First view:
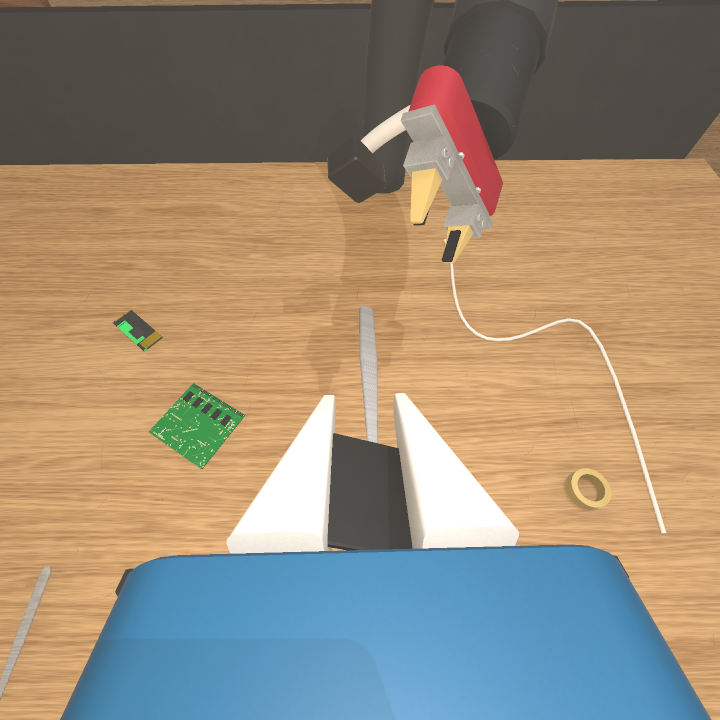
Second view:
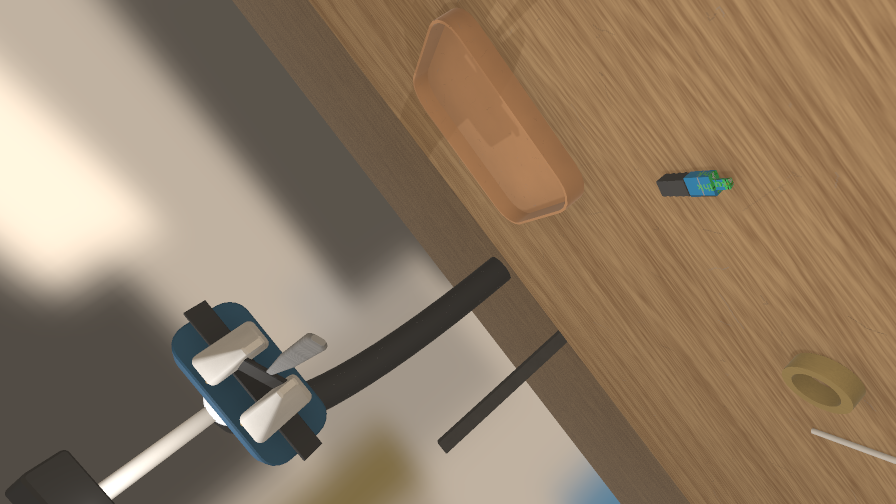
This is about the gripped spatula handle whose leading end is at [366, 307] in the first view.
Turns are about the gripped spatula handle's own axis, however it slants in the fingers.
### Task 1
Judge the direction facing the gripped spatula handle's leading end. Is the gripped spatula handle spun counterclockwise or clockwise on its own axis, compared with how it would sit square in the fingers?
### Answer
counterclockwise
